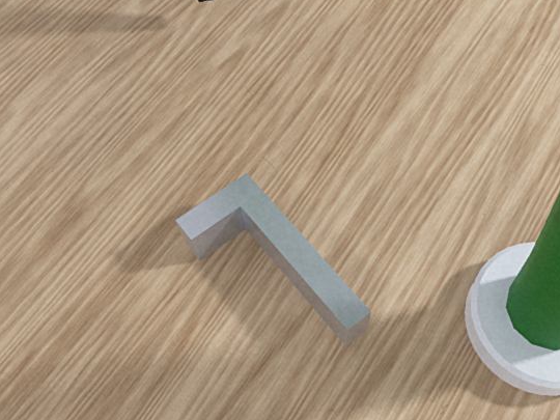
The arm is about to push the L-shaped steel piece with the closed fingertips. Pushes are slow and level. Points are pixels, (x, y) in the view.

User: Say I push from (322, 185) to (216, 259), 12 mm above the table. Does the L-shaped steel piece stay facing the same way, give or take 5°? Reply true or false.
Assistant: false
